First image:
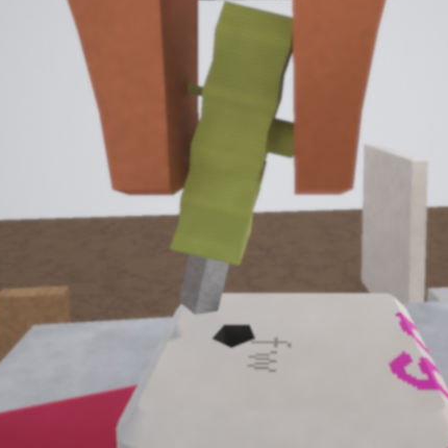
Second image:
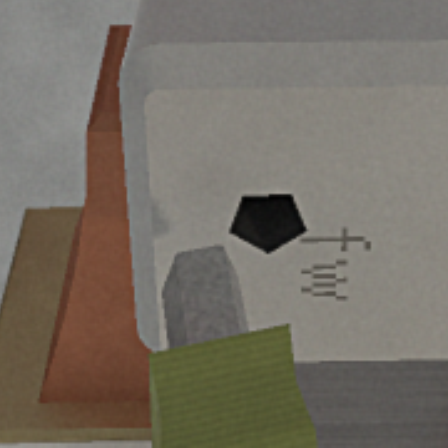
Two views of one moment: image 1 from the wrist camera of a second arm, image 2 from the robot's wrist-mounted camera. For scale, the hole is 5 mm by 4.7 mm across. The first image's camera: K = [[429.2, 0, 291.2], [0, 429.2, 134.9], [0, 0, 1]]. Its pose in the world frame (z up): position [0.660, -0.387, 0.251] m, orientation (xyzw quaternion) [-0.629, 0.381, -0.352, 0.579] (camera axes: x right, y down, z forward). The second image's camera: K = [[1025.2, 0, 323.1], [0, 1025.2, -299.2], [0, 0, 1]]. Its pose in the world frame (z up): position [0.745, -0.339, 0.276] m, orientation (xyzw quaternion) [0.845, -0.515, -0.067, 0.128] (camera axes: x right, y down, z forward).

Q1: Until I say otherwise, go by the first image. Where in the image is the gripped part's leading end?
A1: (199, 303)
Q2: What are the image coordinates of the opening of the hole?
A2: (234, 334)
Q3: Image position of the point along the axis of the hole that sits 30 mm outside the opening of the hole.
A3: (230, 71)
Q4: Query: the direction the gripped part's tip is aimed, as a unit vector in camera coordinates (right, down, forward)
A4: [-0.23, 0.96, 0.16]
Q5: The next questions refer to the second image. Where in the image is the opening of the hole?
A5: (267, 221)
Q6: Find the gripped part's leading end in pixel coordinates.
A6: (199, 271)
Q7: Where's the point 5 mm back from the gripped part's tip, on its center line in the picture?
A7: (212, 349)
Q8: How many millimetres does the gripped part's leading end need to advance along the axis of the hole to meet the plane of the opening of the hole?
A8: 3.7 mm
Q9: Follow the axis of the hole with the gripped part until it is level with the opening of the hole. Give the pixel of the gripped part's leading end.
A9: (205, 221)
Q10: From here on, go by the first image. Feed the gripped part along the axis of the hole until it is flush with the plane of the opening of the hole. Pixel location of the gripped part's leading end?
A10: (200, 334)
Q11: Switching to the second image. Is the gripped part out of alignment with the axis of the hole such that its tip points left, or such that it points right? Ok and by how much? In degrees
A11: Left, 13.6 degrees
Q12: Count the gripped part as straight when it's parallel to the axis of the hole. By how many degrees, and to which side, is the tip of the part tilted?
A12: 13.6° to the left
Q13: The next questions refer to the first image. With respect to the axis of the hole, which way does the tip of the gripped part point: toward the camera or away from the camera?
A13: Away
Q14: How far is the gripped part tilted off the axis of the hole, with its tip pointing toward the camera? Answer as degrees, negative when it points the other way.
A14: -5.4
